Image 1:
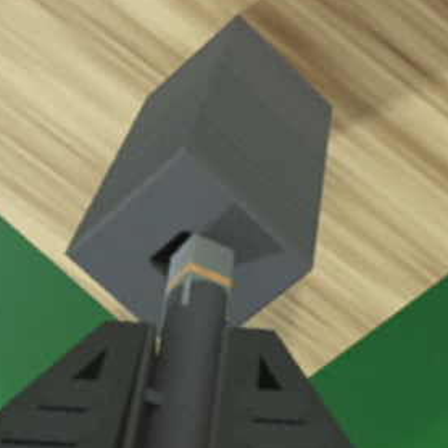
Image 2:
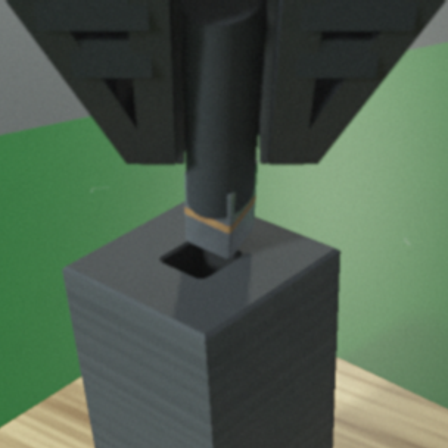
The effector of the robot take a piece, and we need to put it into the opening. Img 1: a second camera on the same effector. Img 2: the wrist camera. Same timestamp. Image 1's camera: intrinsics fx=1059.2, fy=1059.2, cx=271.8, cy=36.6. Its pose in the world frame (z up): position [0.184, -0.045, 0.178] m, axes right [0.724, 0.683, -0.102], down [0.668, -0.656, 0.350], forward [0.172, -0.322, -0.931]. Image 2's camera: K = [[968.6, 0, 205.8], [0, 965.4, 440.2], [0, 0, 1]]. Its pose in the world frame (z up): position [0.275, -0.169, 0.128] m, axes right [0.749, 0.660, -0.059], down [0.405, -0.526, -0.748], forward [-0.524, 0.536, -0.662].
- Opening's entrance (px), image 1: (186, 263)
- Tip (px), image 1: (202, 253)
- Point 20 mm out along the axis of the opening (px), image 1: (149, 379)
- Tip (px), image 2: (220, 234)
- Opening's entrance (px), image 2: (200, 256)
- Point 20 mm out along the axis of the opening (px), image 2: (186, 59)
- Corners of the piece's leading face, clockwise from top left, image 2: (211, 207), (255, 227), (229, 261), (184, 240)
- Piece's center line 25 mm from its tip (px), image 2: (224, 23)
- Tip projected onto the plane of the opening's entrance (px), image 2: (220, 244)
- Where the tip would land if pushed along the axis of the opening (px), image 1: (204, 248)

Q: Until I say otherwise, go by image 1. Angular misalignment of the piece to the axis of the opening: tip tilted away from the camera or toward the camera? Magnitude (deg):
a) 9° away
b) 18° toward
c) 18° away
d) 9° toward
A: b

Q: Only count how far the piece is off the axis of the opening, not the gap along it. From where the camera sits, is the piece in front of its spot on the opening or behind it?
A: in front

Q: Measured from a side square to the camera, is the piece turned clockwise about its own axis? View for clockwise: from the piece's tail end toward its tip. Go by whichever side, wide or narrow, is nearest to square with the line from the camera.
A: Yes

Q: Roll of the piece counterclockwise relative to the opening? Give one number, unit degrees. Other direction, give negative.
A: +12

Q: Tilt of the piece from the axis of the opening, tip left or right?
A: Left

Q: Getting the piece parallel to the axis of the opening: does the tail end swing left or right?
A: Left

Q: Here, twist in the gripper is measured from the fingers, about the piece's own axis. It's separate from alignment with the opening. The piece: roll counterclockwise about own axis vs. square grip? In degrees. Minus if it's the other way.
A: -31
